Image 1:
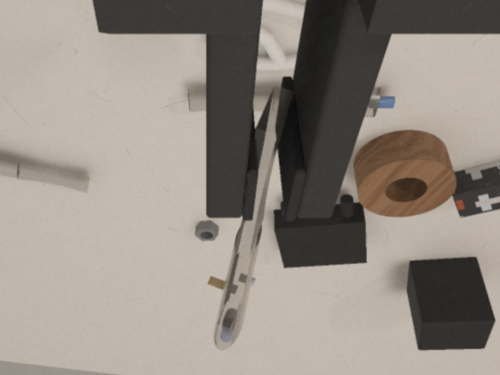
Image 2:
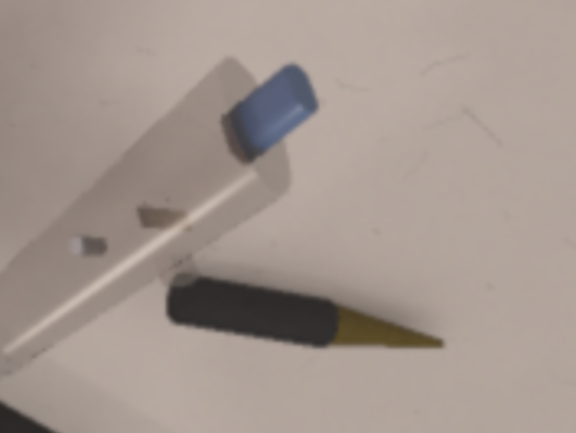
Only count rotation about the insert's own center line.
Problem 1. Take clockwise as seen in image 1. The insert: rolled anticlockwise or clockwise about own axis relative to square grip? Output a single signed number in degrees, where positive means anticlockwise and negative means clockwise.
-21
